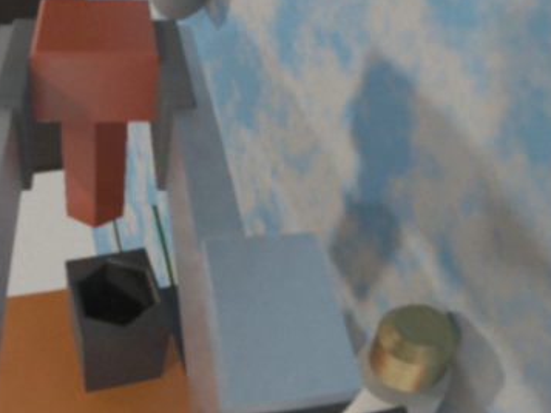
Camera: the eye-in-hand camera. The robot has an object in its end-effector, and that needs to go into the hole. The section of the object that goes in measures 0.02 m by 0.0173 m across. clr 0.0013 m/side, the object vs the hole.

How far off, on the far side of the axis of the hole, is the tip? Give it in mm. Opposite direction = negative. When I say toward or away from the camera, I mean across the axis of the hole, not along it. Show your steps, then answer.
Tip at [95, 205], hole at [116, 291]
Gap along the axis ≈ 5.5 mm
Pushed straight in, it lands at [95, 217]
Its miss has a component of 74.0 px farther from the camera
Scale that way ≈ 2.62 px/mm
Offset = 74.0 / 2.62 = 28.2 mm
Answer: 28.2
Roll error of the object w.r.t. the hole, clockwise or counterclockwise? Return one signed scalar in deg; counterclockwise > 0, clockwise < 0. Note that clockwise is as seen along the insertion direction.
-12
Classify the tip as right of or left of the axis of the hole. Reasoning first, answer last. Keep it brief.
Tip at [95, 205], hole at [116, 291]
Gap along the axis ≈ 5.5 mm
Pushed straight in, it lands at [95, 217]
Its miss has a component of 21.6 px left
Scale that way ≈ 3.39 px/mm
Offset = 21.6 / 3.39 = 6.4 mm
Answer: Left
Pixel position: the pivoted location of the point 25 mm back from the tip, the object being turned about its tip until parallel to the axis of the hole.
[94, 144]
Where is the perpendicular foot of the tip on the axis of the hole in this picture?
[116, 280]
